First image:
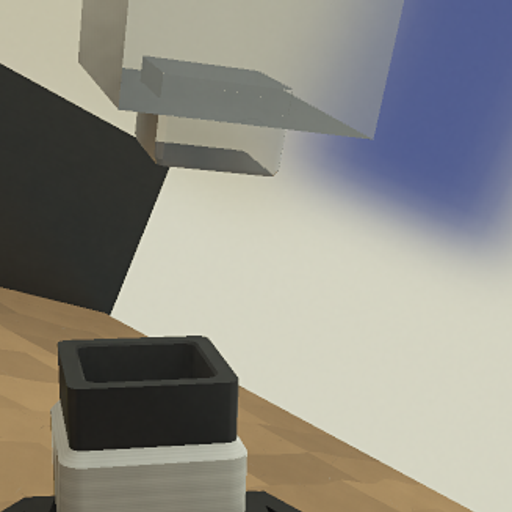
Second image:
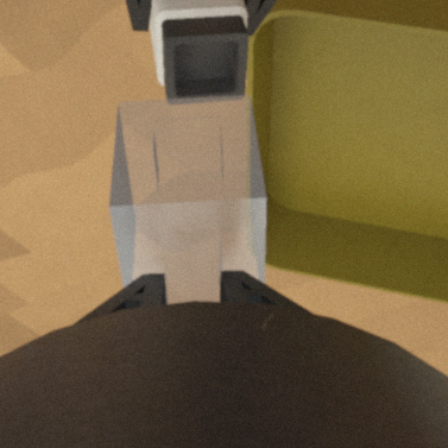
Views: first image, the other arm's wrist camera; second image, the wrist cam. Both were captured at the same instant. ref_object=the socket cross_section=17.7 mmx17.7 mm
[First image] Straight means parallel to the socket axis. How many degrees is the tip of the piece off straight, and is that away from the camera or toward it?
6°, away from the camera

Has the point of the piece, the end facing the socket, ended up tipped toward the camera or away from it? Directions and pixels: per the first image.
Away from it

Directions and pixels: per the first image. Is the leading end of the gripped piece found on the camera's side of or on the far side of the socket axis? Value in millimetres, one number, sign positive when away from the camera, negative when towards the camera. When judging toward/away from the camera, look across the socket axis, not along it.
3

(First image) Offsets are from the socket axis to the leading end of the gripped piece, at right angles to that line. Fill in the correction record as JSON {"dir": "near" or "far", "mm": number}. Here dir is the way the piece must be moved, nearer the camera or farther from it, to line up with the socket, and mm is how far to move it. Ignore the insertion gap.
{"dir": "near", "mm": 3}

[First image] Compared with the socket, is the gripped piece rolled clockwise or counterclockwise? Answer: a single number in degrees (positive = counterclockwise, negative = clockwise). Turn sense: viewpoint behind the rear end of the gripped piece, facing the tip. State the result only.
2

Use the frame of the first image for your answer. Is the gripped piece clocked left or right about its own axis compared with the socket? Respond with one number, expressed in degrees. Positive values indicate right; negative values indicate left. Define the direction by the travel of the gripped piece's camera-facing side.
2

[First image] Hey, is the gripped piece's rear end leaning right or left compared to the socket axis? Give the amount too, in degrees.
7° right

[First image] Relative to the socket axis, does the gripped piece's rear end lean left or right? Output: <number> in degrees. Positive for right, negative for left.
7

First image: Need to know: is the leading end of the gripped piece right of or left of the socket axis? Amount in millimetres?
8 mm right
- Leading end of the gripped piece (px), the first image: x=203, y=157
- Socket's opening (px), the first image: x=143, y=359
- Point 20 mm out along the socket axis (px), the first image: x=142, y=214
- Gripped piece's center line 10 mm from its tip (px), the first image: x=214, y=77
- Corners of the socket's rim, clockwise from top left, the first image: x=75, y=344, x=193, y=340, x=218, y=376, x=86, y=382
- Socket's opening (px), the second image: x=206, y=70
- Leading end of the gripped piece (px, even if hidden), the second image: x=188, y=143
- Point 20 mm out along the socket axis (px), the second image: x=217, y=117
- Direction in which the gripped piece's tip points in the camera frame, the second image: [-0.07, -0.68, 0.73]
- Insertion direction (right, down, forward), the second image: [-0.17, -0.75, 0.63]
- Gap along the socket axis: 27 mm
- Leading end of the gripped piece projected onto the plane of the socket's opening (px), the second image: x=176, y=78
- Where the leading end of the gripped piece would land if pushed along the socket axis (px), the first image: x=199, y=353

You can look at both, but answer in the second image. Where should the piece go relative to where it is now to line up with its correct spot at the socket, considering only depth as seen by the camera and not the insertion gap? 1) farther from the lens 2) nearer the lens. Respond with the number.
2
